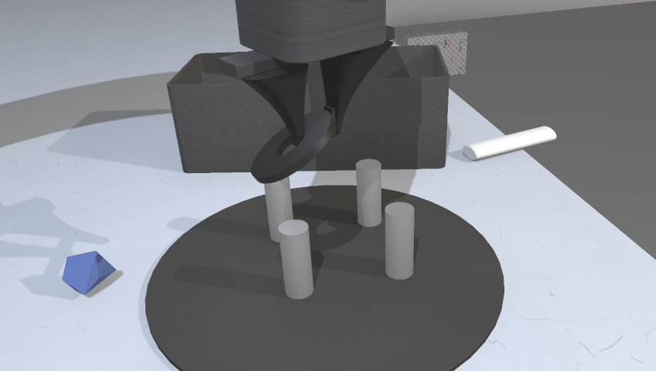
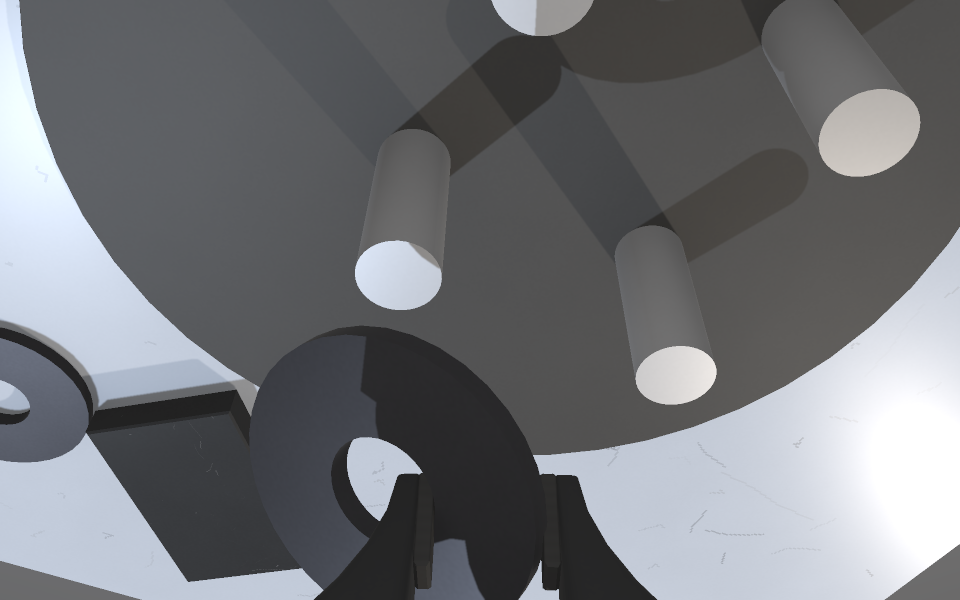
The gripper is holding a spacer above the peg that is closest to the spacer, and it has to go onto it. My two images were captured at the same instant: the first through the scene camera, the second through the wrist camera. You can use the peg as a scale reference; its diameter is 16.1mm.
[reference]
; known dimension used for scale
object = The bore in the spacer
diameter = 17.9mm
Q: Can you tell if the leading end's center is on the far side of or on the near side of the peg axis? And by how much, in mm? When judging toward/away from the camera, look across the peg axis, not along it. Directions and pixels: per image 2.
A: far side, 2.8 mm
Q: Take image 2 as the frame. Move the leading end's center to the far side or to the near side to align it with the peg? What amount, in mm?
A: near side, 2.8 mm
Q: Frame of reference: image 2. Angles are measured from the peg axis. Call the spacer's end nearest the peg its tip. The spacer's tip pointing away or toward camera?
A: away
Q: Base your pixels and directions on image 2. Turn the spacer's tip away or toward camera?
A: toward
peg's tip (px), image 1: (293, 227)
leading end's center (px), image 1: (295, 148)
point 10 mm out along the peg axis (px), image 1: (291, 211)
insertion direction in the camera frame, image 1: [0.05, 0.88, 0.47]
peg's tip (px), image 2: (398, 276)
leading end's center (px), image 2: (396, 480)
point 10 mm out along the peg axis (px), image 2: (393, 310)
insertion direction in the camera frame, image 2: [0.01, -0.62, 0.78]
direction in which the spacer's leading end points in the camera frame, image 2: [0.46, -0.31, 0.83]
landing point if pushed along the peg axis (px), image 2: (417, 290)
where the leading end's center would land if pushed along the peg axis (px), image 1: (302, 227)
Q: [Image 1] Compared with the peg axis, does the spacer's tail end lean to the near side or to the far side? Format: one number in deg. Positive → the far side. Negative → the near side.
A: -1
